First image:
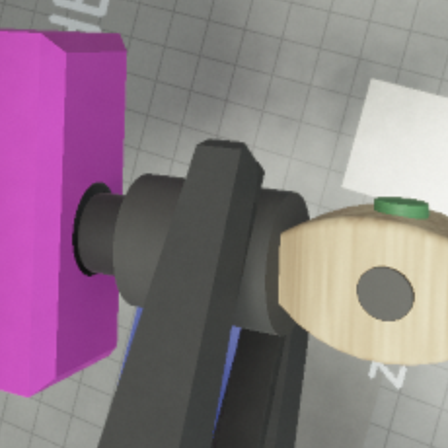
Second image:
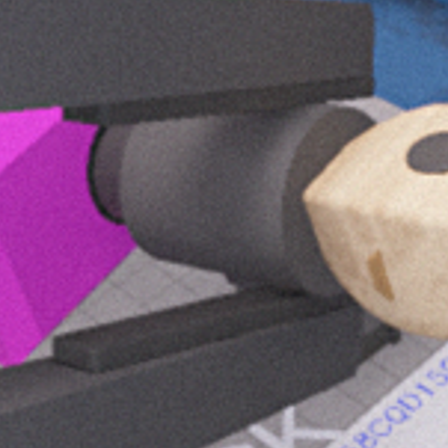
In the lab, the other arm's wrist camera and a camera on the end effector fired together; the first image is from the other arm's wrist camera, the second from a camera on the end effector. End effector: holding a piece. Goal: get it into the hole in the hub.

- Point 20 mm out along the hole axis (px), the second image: x=293, y=190
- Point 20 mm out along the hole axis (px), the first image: x=244, y=253
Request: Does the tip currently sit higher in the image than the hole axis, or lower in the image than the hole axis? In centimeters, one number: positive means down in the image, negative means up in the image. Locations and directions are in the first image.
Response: 0.03
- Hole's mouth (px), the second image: x=130, y=162
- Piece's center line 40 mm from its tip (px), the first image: x=425, y=285
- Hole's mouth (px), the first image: x=95, y=228
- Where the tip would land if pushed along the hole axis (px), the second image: x=128, y=164
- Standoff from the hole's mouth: 0.01 cm
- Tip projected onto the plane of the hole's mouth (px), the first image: x=95, y=231
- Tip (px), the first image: x=96, y=231
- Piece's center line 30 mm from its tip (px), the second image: x=384, y=208
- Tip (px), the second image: x=129, y=164
